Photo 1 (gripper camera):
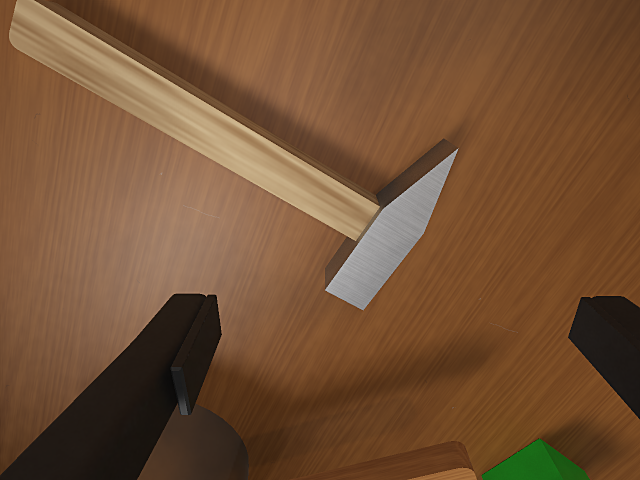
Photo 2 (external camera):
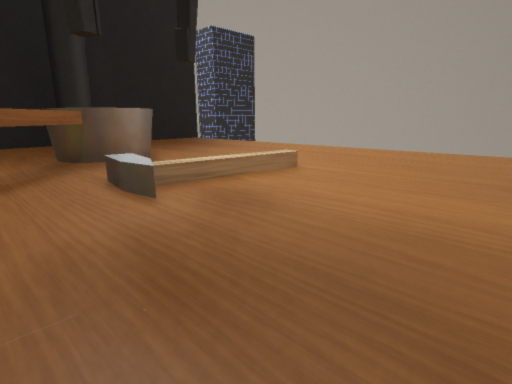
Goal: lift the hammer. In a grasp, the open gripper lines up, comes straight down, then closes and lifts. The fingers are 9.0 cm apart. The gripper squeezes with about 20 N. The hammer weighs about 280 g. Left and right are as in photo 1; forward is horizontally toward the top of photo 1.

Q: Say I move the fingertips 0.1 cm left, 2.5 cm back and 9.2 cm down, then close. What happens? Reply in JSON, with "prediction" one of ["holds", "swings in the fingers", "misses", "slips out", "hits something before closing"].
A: {"prediction": "holds"}

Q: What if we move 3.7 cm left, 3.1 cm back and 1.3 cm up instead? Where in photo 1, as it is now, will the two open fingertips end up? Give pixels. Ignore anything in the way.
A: [80, 440] and [426, 444]

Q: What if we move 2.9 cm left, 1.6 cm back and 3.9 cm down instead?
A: [170, 287] and [417, 289]

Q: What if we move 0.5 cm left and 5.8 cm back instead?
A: [224, 464] and [508, 468]

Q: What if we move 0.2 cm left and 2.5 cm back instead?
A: [223, 388] and [542, 391]

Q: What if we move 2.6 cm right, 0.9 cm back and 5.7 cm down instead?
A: [322, 249] and [549, 250]
